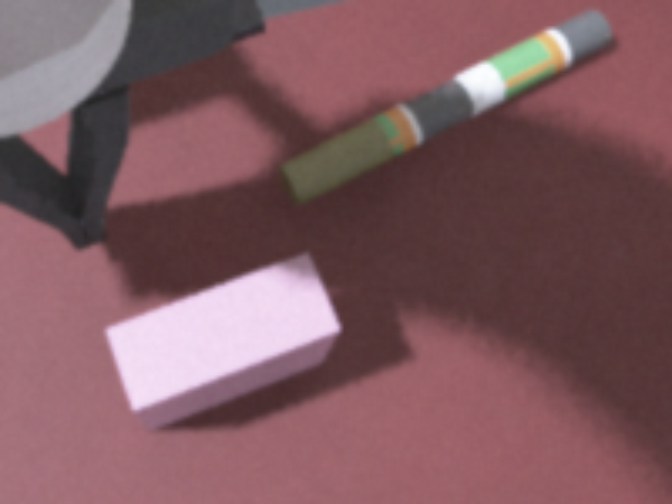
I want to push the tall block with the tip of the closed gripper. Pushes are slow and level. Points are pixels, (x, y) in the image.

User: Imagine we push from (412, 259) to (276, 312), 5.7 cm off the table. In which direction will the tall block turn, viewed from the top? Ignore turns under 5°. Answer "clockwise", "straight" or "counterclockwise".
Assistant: straight

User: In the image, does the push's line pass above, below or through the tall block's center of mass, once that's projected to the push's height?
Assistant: Through it

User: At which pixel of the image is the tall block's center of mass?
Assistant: (223, 347)

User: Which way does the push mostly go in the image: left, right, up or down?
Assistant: left
